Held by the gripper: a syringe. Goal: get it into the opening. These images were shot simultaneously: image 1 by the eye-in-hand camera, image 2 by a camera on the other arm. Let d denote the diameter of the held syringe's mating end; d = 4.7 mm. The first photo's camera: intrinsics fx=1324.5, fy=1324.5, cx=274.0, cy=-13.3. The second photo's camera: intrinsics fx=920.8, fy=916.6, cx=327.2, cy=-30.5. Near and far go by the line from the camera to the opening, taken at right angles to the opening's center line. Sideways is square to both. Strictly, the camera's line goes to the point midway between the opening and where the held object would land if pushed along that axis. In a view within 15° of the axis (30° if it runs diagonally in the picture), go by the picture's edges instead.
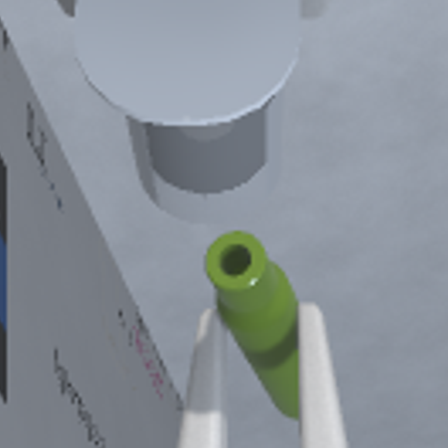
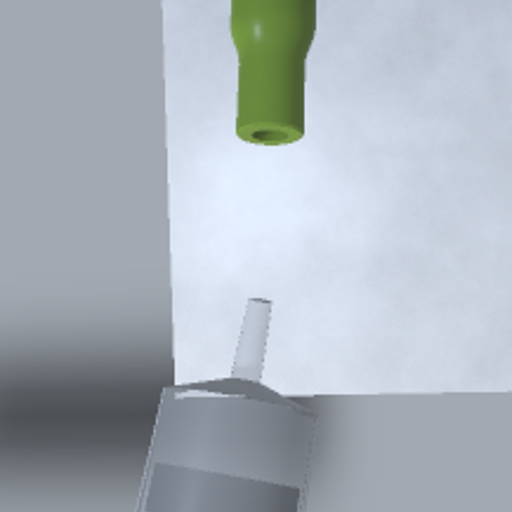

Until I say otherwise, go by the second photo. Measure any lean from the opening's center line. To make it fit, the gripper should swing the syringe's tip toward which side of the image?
Left

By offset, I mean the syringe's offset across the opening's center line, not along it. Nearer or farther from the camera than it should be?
farther

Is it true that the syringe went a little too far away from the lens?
Yes
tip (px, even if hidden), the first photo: (212,190)
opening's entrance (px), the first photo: (234,259)
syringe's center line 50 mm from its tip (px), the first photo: (200,49)
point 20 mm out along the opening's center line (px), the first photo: (213,219)
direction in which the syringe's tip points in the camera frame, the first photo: [-0.01, 0.51, 0.86]
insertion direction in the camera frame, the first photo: [0.15, 0.52, 0.84]
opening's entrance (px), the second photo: (270,135)
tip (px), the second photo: (260,300)
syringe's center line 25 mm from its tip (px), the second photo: (226,479)
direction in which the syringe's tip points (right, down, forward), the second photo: [0.16, -0.86, 0.48]
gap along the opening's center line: 26.0 mm
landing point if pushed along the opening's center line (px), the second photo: (265,140)
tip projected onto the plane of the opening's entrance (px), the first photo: (240,244)
